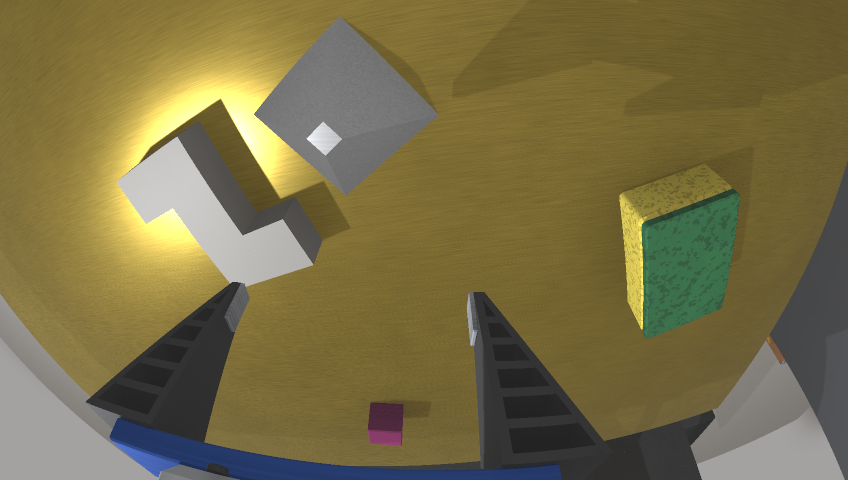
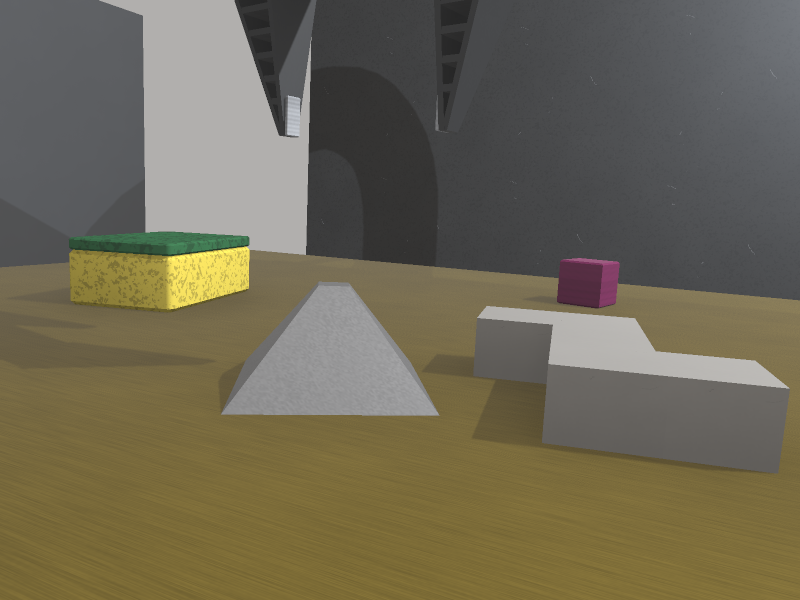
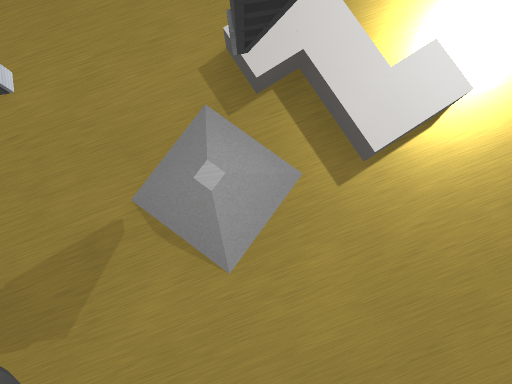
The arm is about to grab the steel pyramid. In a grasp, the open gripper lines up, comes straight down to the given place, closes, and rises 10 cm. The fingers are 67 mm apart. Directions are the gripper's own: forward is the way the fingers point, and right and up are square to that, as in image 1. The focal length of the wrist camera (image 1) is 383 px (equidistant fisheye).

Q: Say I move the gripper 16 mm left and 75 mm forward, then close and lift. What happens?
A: It slips out of the fingers as they lift.

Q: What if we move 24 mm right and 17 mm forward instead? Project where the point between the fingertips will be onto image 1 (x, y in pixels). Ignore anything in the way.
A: [435, 261]

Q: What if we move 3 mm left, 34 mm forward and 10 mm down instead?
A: [359, 251]
